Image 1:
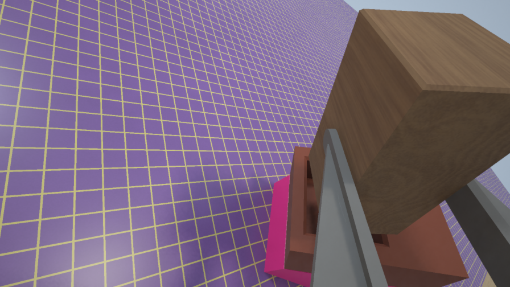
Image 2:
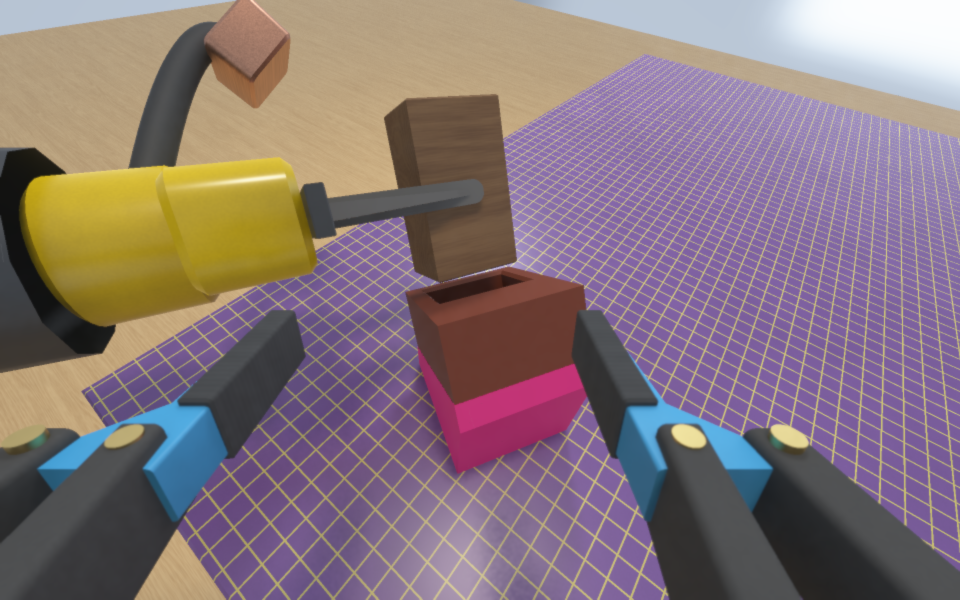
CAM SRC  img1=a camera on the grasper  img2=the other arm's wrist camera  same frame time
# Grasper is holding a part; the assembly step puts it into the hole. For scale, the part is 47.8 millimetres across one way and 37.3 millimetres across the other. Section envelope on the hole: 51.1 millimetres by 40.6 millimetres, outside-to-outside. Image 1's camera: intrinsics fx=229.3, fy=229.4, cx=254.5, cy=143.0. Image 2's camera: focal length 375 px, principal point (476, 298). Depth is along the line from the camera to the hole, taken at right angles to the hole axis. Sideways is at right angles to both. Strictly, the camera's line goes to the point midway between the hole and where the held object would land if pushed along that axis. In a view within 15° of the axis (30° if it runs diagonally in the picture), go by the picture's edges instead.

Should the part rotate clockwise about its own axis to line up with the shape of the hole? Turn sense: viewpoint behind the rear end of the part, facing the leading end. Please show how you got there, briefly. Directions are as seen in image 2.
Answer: Across its leading end, its midline runs from (427, 277) to (498, 258)
Matched to the hole, that would run from (425, 276) to (501, 259)
So it's rolled about 8° counterclockwise
Final answer: Yes

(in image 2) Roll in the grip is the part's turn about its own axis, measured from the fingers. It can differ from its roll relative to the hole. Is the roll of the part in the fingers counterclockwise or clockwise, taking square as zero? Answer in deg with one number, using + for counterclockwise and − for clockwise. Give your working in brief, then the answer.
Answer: Across its leading end, its midline runs from (427, 277) to (498, 258)
Square in the fingers, that would run from (427, 277) to (498, 258)
So it's rolled about 0°
Final answer: 0

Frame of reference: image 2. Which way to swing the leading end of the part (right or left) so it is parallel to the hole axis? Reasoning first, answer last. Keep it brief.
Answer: Leading end at (464, 267)
50 mm back along its center line: (450, 177)
If it were straight, that would be at (447, 177)
The difference has a component of 2.7 px right
At about 1.86 px/mm, that's 2.7 / 1.86 = 1.5 mm
Its rear end leans asin(1.5 / 50) = 2° that way, so its leading end points left
Final answer: Right

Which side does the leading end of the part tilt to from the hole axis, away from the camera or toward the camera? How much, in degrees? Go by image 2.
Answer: Away, 3°
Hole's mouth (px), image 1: (340, 194)
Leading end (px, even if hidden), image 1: (347, 191)
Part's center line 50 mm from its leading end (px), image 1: (389, 127)
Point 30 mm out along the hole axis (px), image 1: (356, 166)
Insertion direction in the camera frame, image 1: [0.02, 0.66, 0.75]
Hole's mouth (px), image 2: (474, 285)
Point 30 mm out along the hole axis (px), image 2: (464, 234)
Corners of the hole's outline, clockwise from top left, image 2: (425, 289), (500, 271), (529, 279), (441, 302)
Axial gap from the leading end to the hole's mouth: 11.3 mm
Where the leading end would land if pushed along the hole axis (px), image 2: (468, 286)
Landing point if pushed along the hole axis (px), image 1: (341, 200)

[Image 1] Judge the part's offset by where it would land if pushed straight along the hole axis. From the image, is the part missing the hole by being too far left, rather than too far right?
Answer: No

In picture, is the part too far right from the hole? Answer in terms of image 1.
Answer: Yes

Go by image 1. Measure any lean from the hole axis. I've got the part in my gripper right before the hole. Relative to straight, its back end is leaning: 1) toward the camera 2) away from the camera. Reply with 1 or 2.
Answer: 2

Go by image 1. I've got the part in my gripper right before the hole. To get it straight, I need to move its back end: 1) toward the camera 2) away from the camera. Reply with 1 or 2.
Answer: 1
